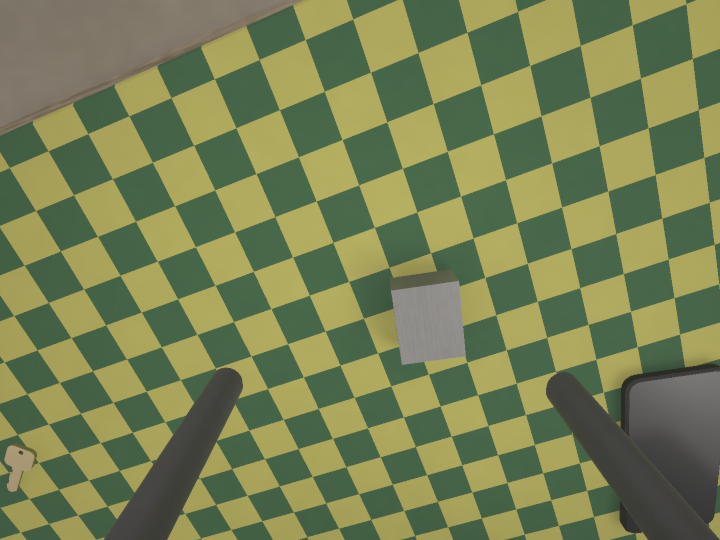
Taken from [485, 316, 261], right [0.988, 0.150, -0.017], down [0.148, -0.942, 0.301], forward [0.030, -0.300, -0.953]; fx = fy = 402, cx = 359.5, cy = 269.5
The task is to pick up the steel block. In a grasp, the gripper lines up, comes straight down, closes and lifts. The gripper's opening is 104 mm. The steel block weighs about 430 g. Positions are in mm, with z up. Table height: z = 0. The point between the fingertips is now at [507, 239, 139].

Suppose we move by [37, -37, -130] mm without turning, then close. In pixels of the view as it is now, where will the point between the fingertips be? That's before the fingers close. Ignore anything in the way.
[425, 328]

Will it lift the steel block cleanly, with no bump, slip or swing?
Yes.
